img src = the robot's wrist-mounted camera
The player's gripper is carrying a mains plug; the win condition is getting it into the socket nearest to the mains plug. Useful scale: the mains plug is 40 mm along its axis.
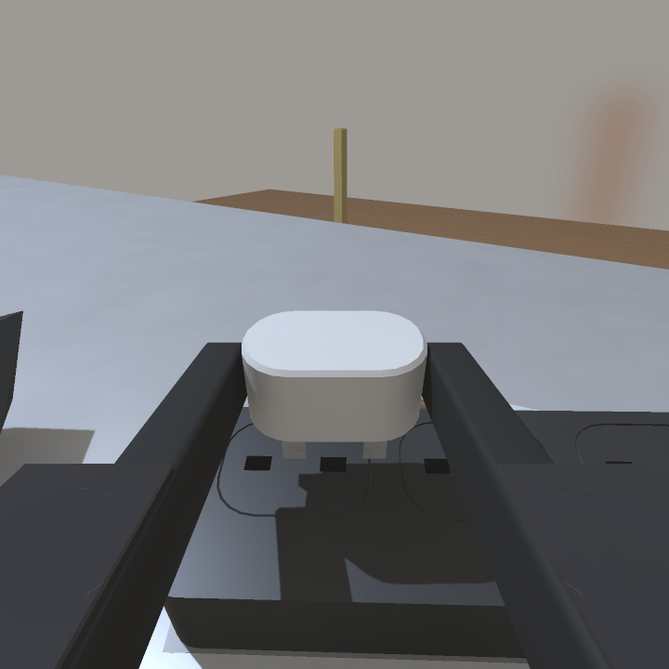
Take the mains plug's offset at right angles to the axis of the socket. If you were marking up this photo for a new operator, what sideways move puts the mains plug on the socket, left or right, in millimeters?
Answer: Left, 11.3 mm
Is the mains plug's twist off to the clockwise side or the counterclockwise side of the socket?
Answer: counterclockwise
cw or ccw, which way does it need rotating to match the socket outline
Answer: cw
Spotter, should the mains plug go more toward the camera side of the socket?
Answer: No
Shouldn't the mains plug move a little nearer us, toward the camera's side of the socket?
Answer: No
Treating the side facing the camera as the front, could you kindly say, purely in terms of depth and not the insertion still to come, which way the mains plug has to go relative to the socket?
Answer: Toward the back
